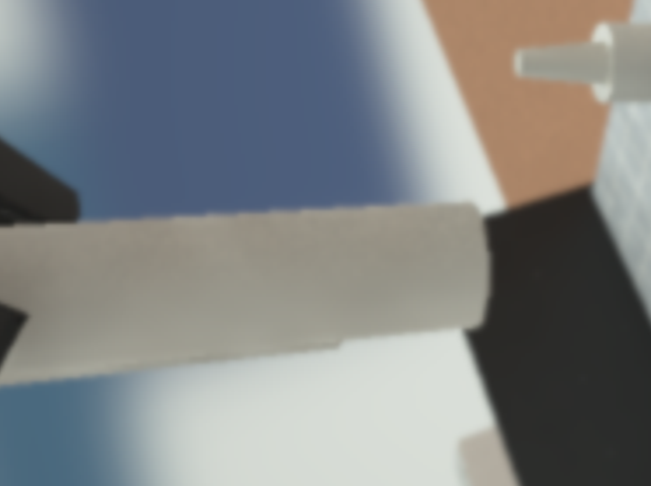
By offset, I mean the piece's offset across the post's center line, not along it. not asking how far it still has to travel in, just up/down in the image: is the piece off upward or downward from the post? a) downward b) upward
a
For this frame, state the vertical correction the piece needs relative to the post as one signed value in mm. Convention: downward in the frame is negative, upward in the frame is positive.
+15.6 mm
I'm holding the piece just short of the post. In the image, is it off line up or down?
down
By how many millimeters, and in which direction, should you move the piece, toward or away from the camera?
9.4 mm toward the camera
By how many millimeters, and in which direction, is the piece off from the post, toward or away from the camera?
9.4 mm away from the camera
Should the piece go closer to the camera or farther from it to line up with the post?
Closer
